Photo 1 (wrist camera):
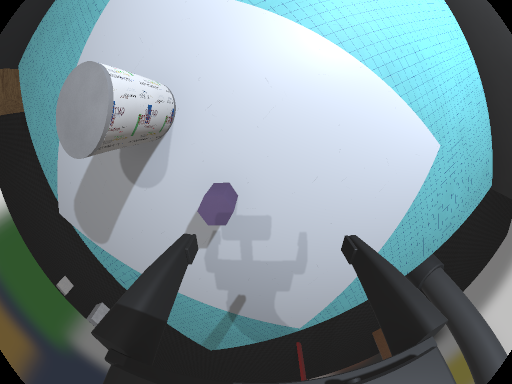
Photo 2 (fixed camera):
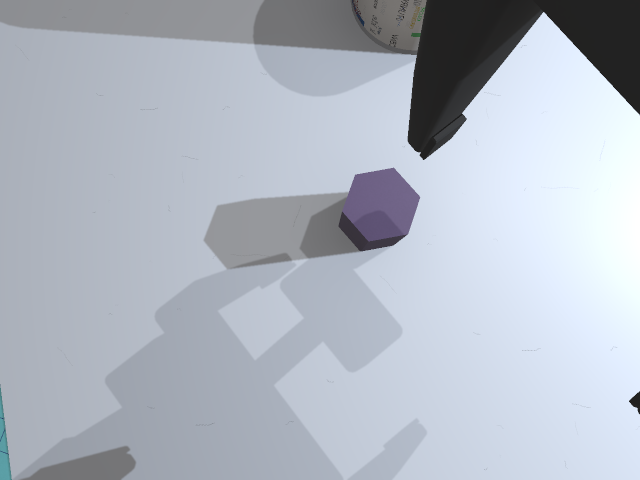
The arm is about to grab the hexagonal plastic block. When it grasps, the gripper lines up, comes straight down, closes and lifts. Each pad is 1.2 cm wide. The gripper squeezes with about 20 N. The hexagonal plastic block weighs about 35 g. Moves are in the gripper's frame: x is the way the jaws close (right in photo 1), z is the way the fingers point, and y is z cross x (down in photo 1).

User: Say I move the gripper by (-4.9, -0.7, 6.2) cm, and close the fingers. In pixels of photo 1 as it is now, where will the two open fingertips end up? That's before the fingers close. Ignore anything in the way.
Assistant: (168, 196) and (267, 198)

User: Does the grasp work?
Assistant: No.
